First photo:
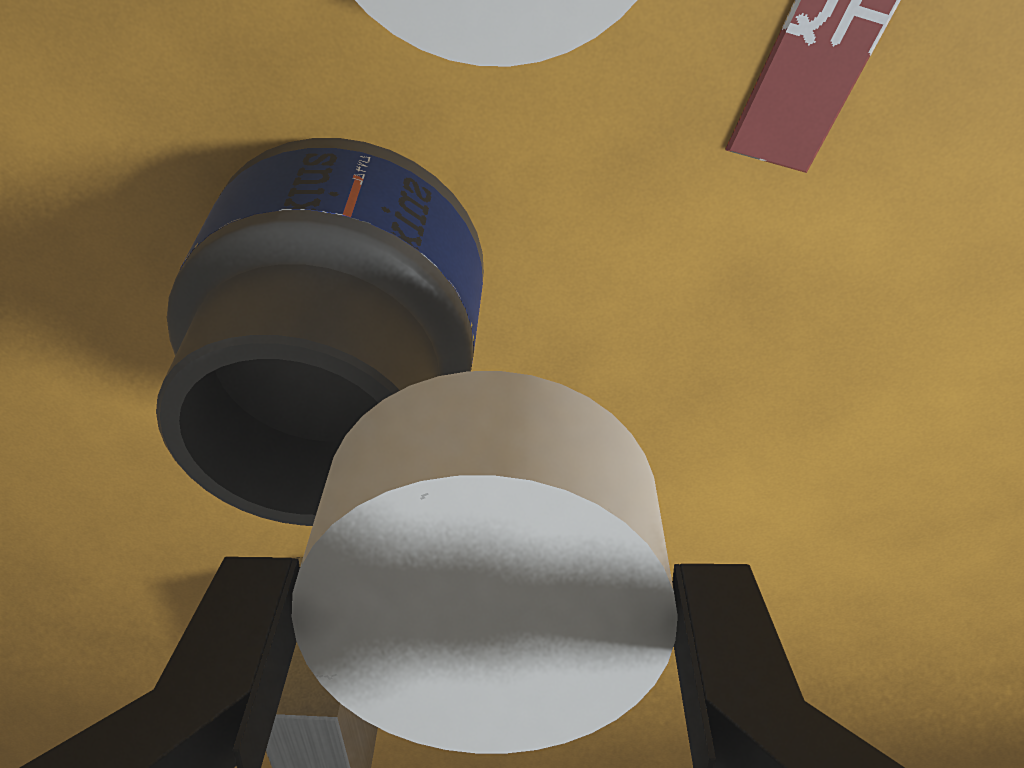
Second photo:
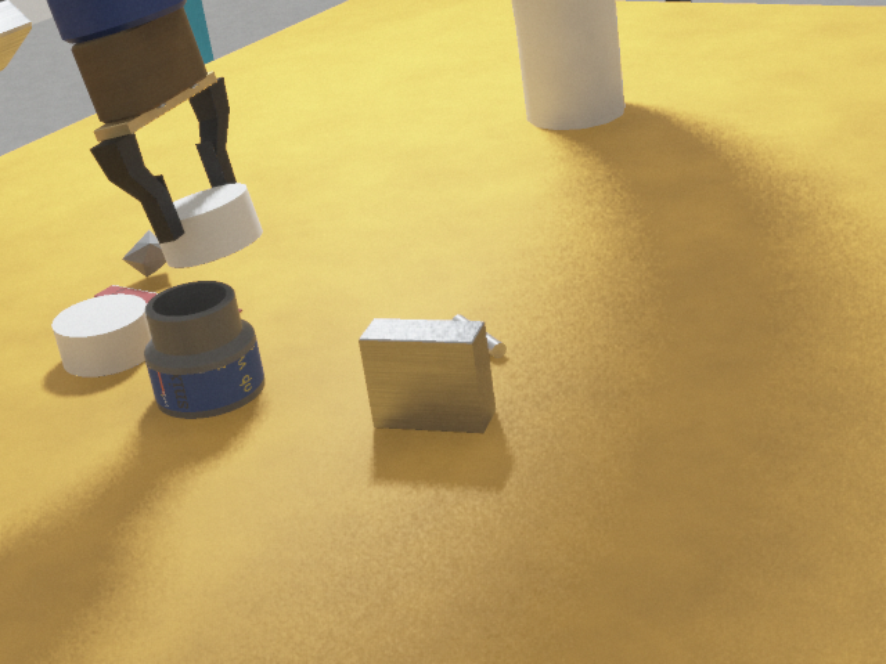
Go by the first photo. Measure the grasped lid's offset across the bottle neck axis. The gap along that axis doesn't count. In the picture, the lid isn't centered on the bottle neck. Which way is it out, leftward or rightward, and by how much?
Rightward, 33 mm
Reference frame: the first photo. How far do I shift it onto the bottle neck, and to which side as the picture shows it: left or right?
33 mm to the left
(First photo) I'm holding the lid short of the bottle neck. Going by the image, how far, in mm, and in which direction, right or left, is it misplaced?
33 mm, right
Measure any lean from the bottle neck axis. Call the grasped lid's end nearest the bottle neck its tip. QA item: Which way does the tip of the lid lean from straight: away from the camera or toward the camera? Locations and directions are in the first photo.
The tip leans 11° away from the camera.
